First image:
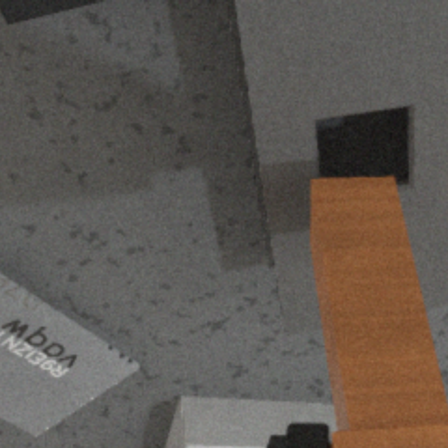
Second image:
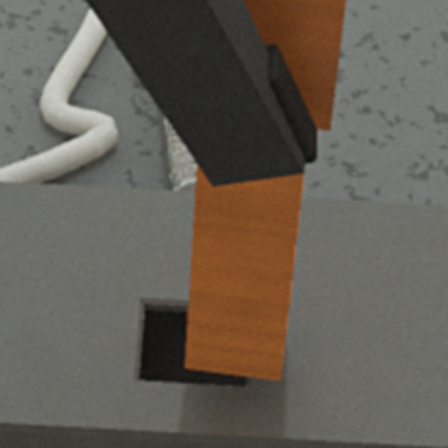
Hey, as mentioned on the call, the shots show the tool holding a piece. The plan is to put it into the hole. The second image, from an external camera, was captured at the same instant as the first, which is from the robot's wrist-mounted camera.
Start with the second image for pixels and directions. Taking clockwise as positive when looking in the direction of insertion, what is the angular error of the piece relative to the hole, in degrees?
5°
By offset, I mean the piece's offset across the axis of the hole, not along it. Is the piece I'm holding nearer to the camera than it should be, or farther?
It's nearer than it should be.
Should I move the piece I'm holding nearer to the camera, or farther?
I should move it farther.
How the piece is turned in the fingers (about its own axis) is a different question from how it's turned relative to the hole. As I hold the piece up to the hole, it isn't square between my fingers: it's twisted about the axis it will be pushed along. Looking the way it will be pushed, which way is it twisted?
Clockwise
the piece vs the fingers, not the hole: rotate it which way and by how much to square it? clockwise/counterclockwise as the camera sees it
counterclockwise, 5°
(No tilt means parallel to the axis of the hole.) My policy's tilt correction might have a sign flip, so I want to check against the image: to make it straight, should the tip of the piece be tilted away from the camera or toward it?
The tip should be tilted toward the camera.
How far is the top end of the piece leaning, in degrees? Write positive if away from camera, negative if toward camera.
-5°
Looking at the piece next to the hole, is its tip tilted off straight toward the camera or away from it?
Its tip is tilted off away from the camera.
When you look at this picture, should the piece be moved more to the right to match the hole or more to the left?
left
